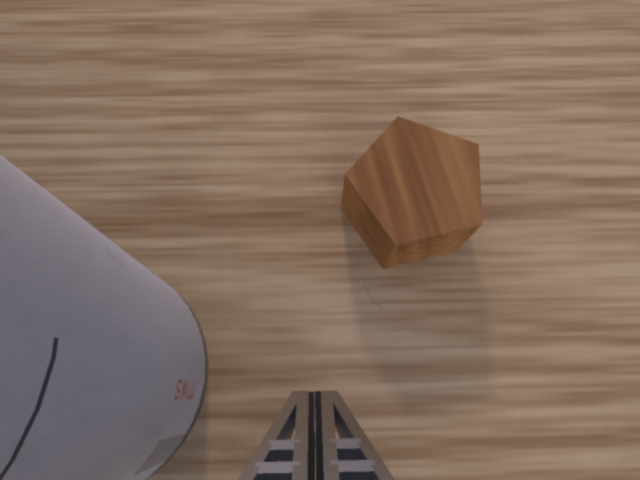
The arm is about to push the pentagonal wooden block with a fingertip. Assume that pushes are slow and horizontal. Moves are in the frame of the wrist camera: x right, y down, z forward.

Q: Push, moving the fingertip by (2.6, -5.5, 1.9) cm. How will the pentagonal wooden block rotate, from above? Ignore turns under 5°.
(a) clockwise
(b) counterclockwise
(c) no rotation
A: c

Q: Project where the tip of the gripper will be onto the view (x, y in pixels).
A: (398, 199)

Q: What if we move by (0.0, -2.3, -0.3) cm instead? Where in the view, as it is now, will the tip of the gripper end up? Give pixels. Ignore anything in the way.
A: (314, 313)

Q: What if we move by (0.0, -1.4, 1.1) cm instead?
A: (315, 336)
